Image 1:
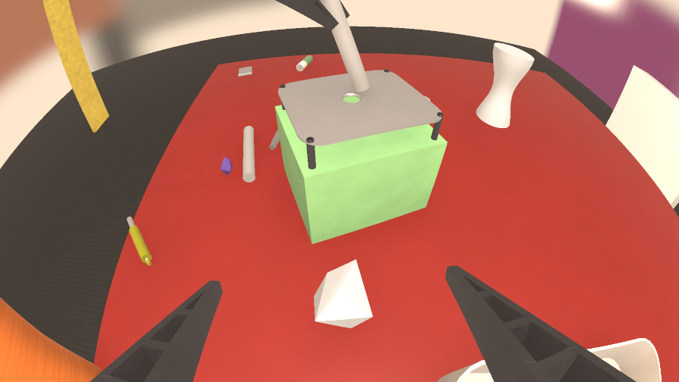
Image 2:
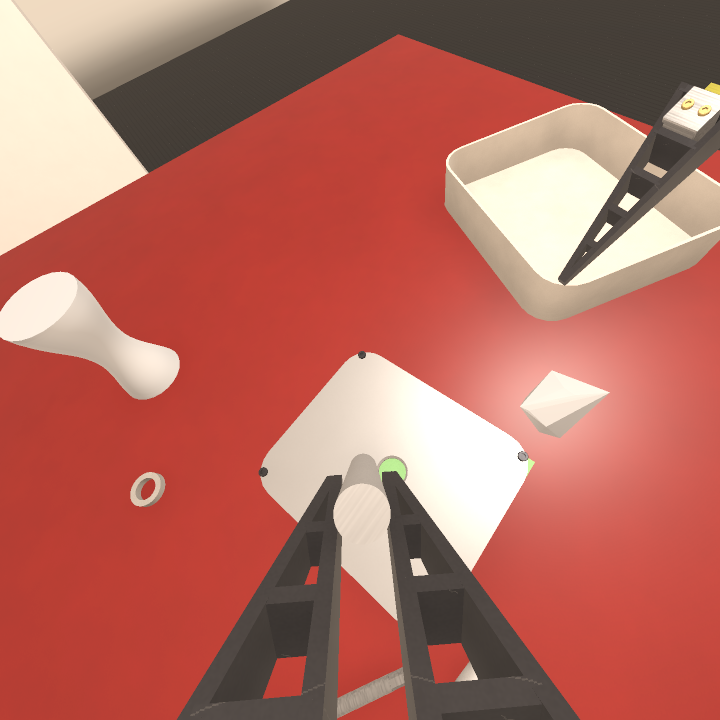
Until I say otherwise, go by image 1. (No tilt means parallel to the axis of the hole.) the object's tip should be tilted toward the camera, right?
yes

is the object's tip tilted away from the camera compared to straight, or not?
yes

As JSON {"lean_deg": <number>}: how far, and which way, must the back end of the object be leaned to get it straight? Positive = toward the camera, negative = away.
{"lean_deg": -2}

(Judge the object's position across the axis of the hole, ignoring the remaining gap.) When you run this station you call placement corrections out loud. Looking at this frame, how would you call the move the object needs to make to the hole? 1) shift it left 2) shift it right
1

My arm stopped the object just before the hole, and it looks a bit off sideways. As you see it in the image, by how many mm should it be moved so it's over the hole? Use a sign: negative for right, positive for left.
+7.4 mm

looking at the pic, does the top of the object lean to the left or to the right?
left

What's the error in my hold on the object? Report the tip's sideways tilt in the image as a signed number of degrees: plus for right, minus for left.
20°

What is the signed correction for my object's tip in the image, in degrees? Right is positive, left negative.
-20°

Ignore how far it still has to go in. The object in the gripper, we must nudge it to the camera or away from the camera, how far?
To the camera, 11.0 mm.
